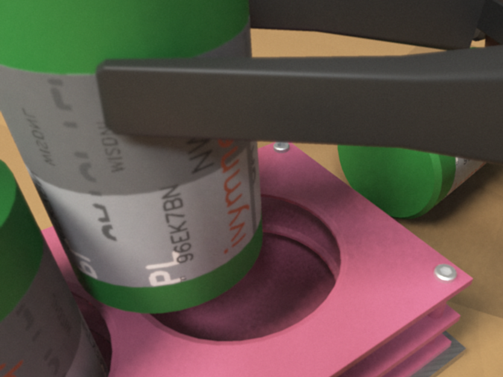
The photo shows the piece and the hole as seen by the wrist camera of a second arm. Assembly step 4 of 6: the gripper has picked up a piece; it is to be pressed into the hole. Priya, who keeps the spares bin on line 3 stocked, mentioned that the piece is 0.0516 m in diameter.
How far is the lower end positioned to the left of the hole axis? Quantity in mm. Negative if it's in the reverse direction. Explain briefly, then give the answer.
Lower end at (172, 244), hole at (238, 252)
Gap along the axis ≈ 4.4 mm
Pushed straight in, it lands at (174, 255)
Its miss has a component of 63.3 px to the left
Scale that way ≈ 3.51 px/mm
Offset = 63.3 / 3.51 = 18.0 mm
Answer: +18.0

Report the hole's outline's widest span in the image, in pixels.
209 px

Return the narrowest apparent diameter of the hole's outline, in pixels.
146 px

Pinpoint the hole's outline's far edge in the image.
(223, 192)

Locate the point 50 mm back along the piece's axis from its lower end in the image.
(132, 78)

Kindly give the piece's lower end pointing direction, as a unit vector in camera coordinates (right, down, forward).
[-0.02, 0.74, 0.67]
